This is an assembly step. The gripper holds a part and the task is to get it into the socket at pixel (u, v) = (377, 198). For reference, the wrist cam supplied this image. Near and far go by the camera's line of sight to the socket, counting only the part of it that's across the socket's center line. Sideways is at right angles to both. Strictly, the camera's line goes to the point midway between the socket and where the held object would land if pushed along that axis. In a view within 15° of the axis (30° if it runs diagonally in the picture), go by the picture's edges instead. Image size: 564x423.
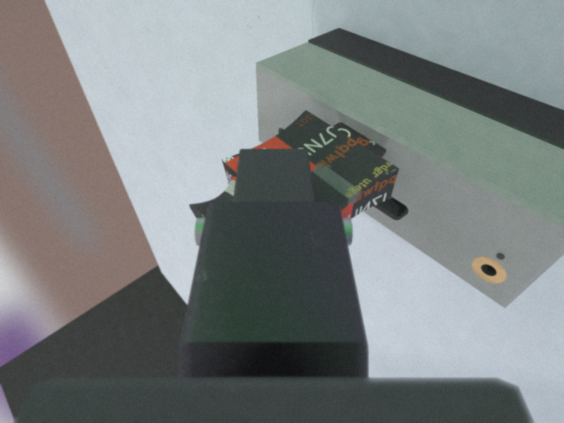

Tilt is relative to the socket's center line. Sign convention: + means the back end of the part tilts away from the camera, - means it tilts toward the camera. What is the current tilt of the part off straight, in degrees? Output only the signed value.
+7

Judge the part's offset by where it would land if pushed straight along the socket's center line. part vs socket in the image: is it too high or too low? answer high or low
high

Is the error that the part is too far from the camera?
No

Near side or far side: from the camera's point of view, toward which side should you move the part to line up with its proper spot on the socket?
Far side
